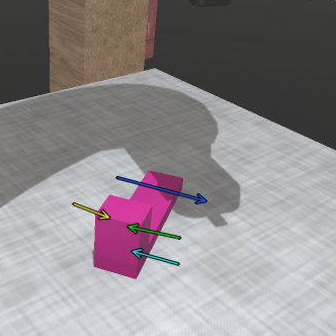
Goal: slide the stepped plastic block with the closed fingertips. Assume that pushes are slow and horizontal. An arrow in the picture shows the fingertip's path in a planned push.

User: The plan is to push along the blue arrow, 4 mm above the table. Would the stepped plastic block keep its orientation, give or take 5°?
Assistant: No.
